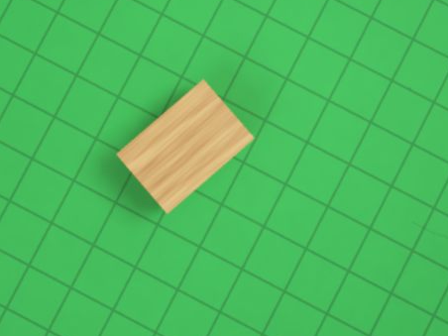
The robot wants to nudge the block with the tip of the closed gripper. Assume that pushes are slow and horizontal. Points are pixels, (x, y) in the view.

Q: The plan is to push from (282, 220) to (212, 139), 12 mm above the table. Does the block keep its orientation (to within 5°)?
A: No
